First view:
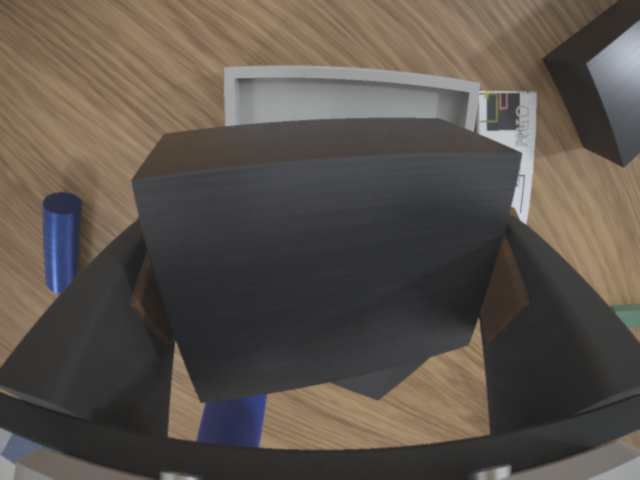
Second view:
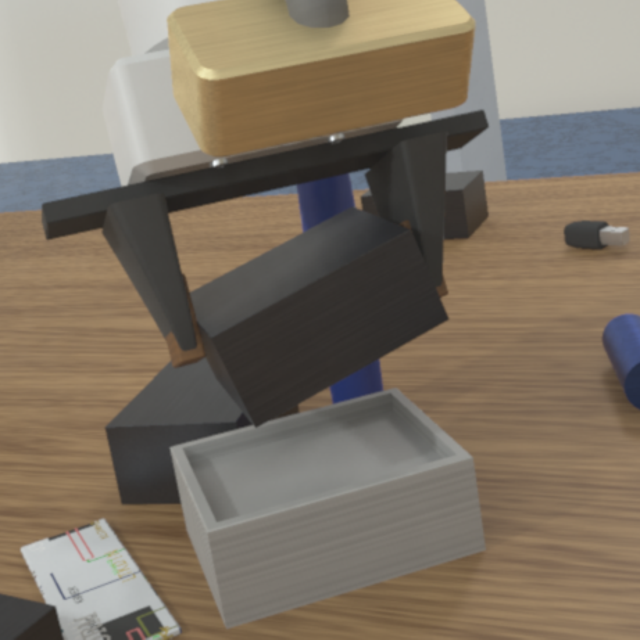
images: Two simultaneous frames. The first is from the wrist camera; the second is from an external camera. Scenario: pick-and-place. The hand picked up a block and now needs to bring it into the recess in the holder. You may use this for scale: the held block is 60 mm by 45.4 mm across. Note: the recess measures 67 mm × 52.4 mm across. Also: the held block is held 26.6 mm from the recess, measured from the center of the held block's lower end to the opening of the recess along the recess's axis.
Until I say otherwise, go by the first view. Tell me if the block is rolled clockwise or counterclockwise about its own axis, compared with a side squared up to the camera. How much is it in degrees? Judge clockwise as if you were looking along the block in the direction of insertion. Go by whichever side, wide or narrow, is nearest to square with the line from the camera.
clockwise, 25°
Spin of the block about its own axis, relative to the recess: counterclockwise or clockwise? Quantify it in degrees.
counterclockwise, 2°
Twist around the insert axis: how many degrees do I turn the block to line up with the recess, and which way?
2°, clockwise
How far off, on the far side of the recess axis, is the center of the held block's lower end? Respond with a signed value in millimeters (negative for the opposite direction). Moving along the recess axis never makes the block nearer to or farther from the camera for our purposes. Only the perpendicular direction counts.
+2.5
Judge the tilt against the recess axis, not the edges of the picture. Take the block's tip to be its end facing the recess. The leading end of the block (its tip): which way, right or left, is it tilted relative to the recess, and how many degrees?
Left, 15°
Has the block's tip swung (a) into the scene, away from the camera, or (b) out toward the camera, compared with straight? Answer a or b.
b
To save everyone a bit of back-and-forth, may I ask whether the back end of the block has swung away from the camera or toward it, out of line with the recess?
Away
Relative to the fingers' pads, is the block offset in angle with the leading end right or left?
left
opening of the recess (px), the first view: [350, 169]
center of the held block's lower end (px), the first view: [313, 218]
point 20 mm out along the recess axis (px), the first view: [356, 193]
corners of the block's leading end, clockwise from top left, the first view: [164, 133], [438, 118], [416, 278], [199, 312]
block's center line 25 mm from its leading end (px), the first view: [348, 282]
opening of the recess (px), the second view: [312, 451]
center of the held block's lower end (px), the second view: [327, 351]
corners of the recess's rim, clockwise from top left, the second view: [182, 447], [390, 392], [457, 454], [216, 522]
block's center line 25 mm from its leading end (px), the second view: [292, 275]
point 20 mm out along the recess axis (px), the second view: [301, 386]
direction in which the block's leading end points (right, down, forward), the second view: [0.40, 0.88, 0.27]
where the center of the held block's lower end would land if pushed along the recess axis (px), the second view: [341, 437]
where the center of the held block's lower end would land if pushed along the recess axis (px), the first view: [315, 180]
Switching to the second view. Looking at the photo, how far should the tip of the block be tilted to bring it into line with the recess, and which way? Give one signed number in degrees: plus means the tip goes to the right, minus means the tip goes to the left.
-15°
